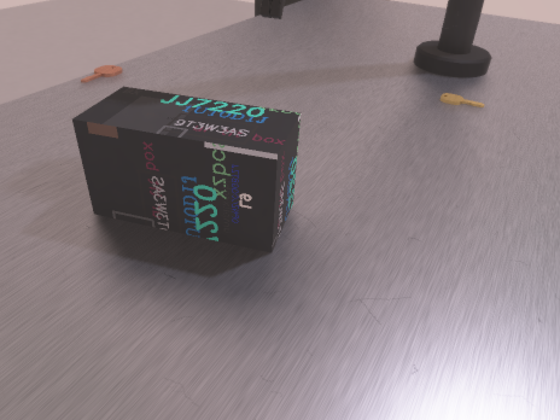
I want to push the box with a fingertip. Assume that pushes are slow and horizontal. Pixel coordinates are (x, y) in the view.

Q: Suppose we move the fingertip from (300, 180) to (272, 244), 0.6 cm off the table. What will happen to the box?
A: It slides, and turns clockwise by about 40° (seen from above).
